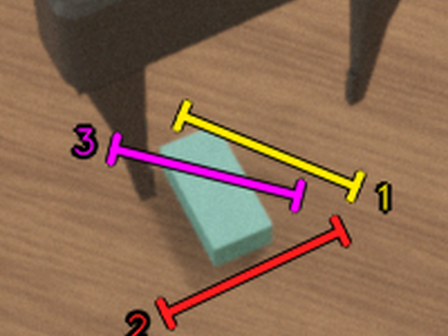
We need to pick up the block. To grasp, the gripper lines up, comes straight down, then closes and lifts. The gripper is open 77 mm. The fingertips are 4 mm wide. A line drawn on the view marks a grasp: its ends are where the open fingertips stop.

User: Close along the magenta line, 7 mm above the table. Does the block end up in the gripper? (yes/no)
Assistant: yes
